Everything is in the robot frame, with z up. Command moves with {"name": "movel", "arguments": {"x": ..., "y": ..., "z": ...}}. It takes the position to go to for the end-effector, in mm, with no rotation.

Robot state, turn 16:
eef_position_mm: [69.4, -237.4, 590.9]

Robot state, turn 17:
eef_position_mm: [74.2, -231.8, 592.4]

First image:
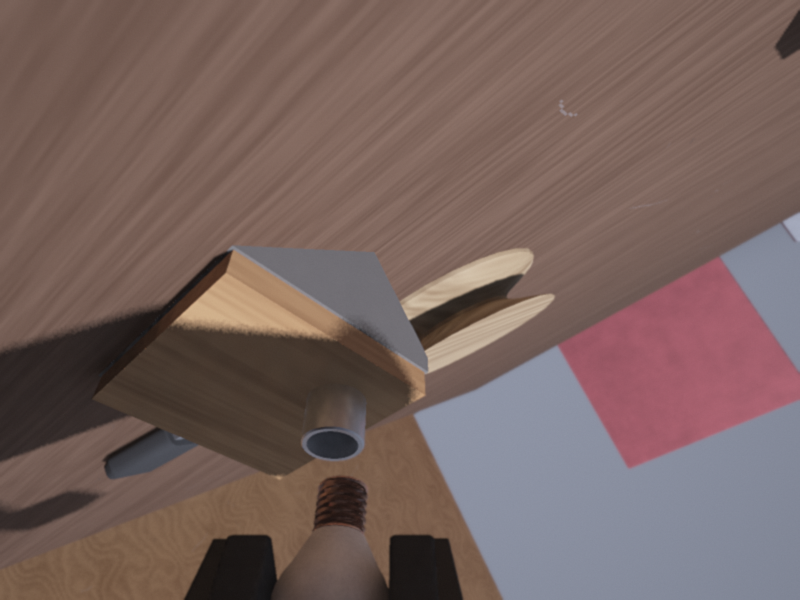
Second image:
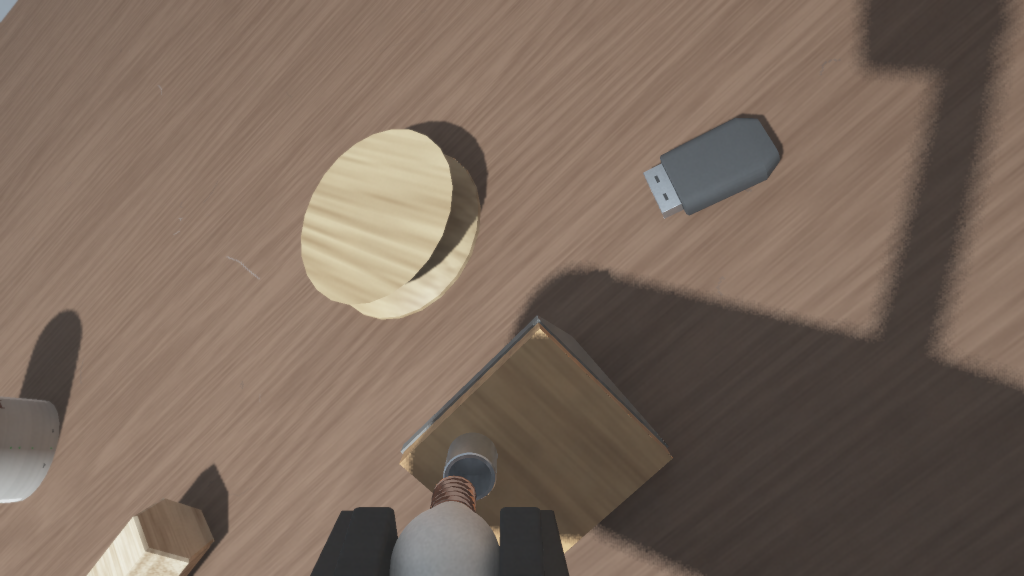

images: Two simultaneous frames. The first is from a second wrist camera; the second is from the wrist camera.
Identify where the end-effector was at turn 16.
[69.4, -237.4, 590.9]
